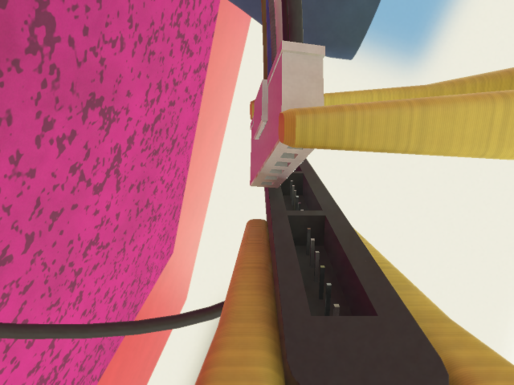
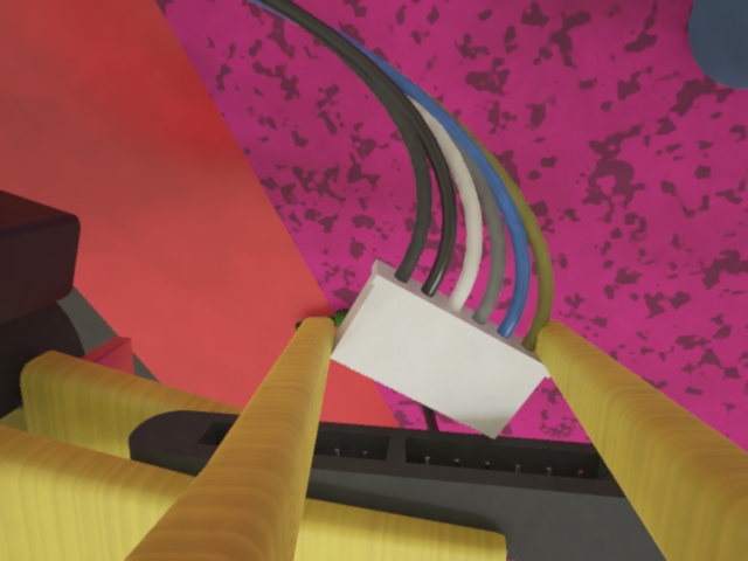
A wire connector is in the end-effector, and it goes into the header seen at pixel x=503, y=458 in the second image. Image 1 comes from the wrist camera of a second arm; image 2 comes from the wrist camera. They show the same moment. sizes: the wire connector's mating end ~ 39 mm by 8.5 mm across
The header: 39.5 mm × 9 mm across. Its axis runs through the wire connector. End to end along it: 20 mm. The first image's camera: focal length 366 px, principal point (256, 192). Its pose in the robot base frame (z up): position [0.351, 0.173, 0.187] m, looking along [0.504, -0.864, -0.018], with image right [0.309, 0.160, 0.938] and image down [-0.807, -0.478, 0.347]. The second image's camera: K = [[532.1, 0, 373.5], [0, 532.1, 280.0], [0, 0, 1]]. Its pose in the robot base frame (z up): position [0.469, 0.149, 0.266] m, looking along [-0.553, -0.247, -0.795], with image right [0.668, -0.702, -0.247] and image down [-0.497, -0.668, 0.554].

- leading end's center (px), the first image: (279, 167)
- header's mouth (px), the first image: (296, 188)
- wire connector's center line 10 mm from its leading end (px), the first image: (279, 129)
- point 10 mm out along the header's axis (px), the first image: (297, 155)
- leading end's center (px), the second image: (412, 389)
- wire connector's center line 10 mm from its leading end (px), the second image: (438, 352)
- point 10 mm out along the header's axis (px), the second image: (506, 412)
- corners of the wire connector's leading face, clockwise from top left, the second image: (332, 338), (485, 415), (493, 440), (329, 358)
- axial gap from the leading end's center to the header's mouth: 10.5 mm
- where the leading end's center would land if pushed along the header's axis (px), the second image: (411, 433)
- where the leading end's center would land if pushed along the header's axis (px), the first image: (278, 209)

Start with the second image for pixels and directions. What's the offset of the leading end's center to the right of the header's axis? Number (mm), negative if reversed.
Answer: -19.0

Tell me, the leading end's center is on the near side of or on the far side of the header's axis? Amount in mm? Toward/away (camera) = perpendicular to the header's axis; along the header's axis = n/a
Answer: 5.5 mm to the far side

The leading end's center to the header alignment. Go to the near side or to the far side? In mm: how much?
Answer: 5.5 mm to the near side

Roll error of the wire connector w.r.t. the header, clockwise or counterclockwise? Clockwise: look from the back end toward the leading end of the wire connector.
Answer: counterclockwise

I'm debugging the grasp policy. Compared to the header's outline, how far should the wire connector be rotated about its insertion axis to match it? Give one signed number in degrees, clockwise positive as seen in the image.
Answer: 9°

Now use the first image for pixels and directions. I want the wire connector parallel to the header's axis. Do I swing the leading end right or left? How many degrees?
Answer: 1 deg left
